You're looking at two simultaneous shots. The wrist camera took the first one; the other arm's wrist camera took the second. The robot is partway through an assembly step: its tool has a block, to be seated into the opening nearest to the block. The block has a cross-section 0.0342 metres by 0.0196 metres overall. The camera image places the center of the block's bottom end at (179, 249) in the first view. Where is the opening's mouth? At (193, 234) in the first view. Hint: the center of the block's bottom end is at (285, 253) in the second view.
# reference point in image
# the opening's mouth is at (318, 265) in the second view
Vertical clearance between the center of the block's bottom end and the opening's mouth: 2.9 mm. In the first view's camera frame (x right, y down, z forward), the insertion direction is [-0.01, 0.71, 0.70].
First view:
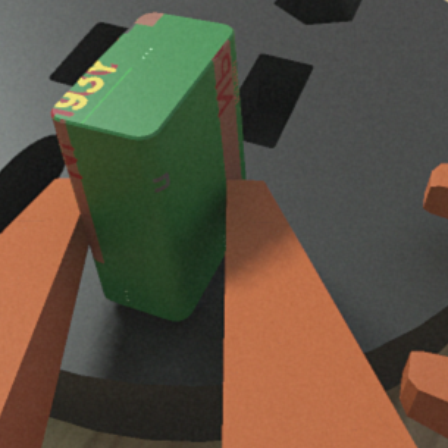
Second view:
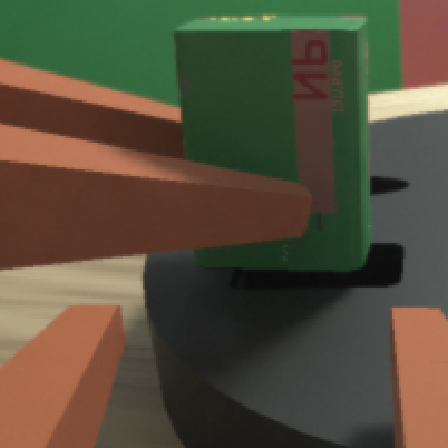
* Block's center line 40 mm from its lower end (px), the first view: (152, 96)
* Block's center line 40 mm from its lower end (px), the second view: (273, 56)
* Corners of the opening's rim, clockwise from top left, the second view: (244, 246), (405, 242), (401, 287), (226, 290)
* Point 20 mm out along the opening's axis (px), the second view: (310, 174)
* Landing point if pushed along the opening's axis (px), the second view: (286, 265)
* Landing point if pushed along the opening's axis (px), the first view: (180, 257)
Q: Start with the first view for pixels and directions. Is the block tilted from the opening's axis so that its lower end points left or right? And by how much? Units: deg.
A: Right, 4°
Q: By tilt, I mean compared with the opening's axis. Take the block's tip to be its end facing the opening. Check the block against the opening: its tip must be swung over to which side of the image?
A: Left
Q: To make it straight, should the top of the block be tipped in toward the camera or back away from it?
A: It should be tipped 4 degrees in toward the camera.
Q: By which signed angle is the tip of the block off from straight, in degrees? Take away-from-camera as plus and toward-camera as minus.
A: -4°
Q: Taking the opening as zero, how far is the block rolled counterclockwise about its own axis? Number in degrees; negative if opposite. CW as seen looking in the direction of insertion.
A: -3
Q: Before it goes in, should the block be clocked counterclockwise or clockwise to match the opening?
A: counterclockwise
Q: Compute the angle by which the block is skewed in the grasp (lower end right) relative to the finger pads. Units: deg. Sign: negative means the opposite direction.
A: 5
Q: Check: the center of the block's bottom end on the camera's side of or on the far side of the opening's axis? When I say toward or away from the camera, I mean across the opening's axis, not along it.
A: Camera's side
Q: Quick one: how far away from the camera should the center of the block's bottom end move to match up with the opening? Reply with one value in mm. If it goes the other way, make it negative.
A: 6.1
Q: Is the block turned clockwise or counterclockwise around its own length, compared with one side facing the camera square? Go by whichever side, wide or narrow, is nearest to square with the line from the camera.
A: Clockwise
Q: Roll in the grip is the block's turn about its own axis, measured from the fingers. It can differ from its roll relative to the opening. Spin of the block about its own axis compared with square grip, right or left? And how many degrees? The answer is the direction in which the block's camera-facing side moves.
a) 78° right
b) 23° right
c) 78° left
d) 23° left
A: d
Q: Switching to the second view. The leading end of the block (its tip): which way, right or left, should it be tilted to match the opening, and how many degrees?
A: Right, 3°
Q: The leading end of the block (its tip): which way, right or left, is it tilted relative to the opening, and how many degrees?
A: Left, 3°
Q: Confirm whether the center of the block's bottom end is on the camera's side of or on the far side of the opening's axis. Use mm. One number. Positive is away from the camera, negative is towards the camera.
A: 1.4
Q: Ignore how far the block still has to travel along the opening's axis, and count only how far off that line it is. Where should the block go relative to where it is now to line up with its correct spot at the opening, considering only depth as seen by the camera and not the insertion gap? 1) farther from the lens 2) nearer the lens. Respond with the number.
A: 2
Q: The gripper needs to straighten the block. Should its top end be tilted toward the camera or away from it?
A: toward
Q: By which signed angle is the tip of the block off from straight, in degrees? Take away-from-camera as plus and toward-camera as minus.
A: -5°
